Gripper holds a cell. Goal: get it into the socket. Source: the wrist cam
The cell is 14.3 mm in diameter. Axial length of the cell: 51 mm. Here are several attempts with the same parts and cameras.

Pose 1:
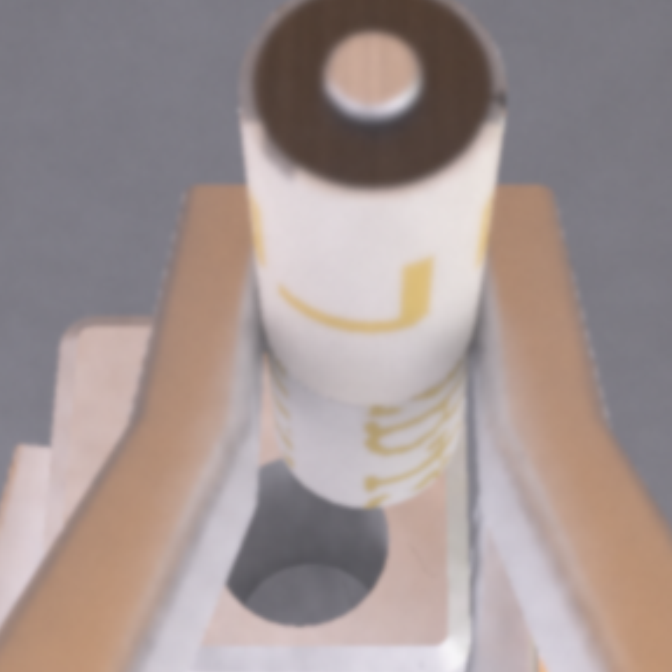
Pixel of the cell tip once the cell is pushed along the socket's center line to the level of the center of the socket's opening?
(366, 535)
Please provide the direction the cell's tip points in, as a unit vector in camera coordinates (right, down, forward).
[-0.01, 0.48, 0.88]

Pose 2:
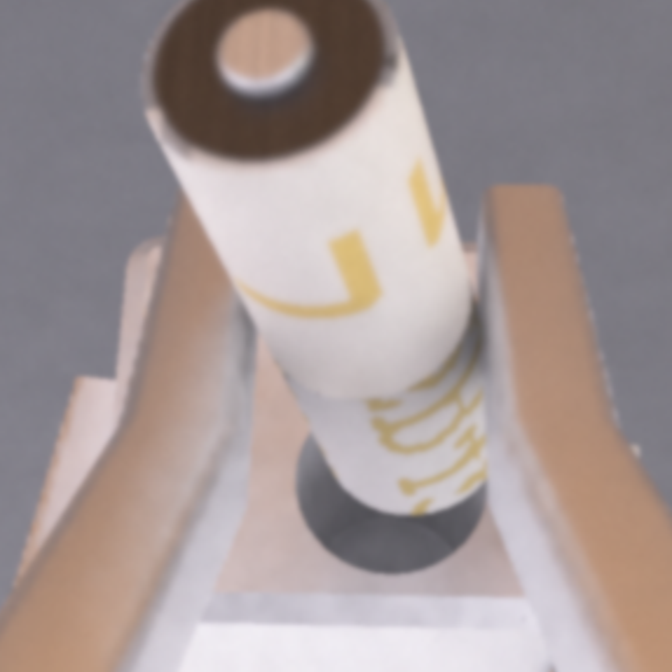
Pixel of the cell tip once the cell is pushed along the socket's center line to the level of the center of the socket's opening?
(412, 480)
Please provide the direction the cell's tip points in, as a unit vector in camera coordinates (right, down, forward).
[0.17, 0.51, 0.84]

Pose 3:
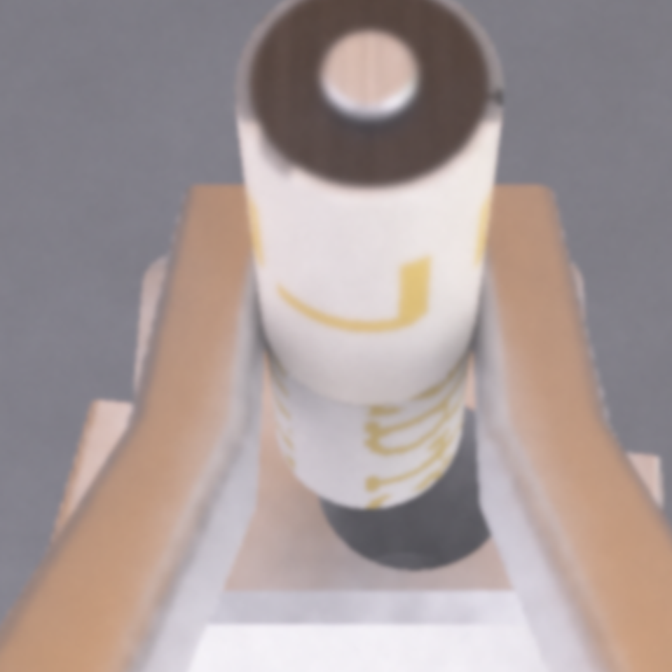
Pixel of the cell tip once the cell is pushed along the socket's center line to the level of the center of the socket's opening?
(368, 478)
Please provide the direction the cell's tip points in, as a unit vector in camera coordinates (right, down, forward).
[-0.01, 0.48, 0.88]

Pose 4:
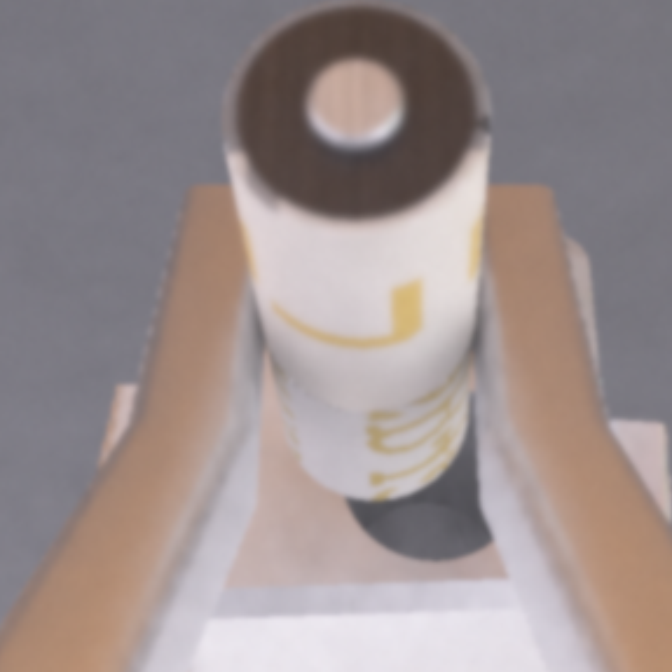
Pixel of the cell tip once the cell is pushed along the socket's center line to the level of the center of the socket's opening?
(375, 479)
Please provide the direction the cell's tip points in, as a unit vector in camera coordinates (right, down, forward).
[0.02, 0.44, 0.90]

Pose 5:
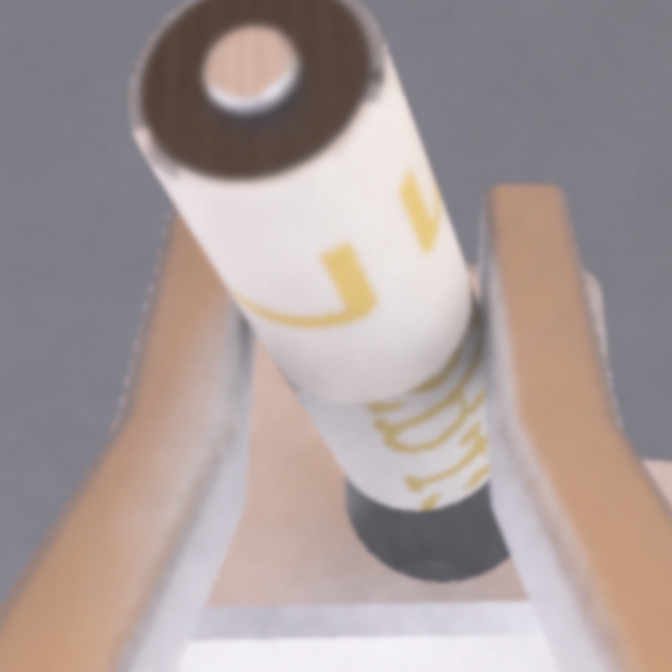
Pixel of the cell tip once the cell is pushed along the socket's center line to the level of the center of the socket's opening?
(419, 493)
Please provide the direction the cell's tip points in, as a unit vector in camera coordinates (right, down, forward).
[0.20, 0.49, 0.85]

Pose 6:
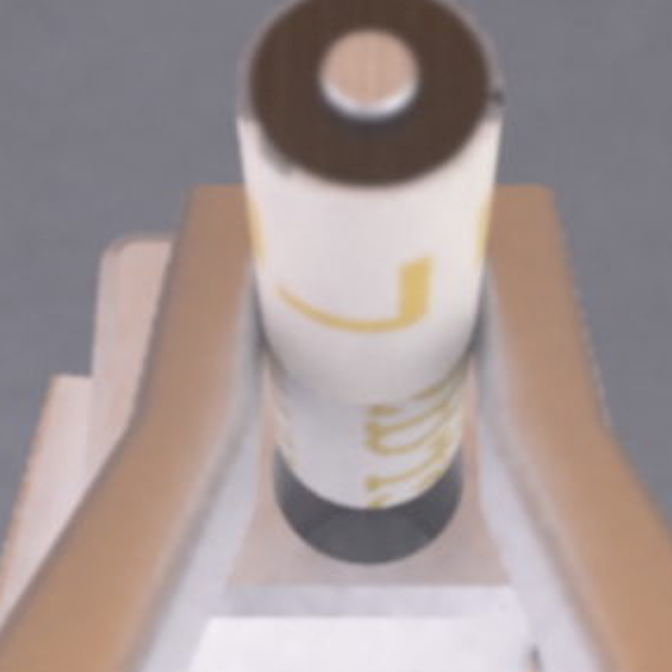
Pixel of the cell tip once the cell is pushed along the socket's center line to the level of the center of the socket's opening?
(368, 470)
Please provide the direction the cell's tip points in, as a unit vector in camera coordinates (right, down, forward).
[-0.01, 0.48, 0.88]

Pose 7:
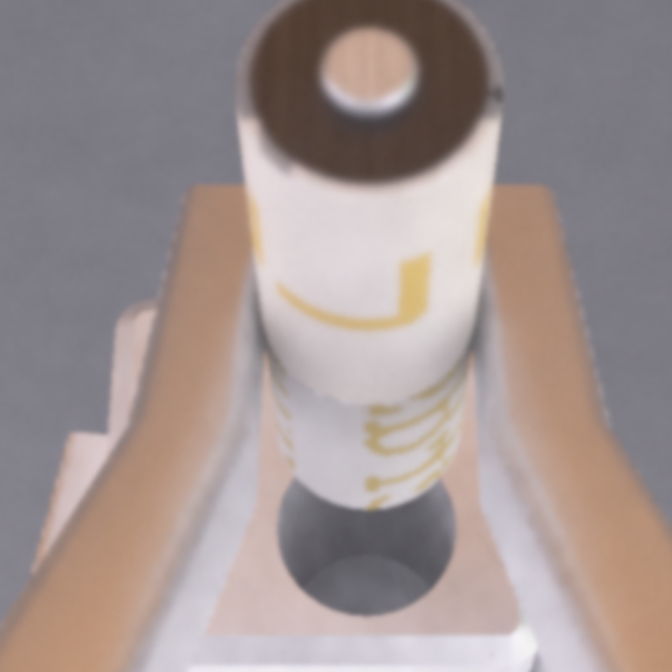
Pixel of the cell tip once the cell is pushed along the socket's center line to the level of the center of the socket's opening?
(368, 521)
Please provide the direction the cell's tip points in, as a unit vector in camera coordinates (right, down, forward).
[-0.01, 0.49, 0.87]

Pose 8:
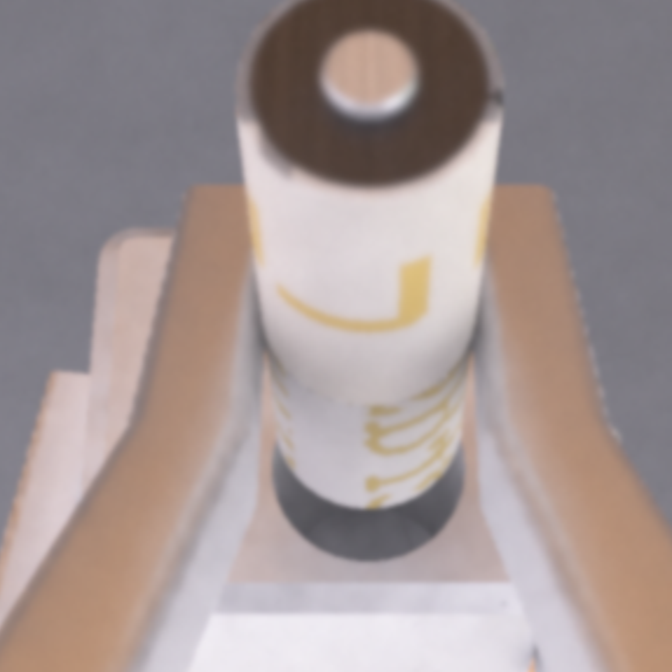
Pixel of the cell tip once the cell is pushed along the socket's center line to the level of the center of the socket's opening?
(368, 466)
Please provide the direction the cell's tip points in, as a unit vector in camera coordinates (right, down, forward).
[-0.01, 0.48, 0.88]
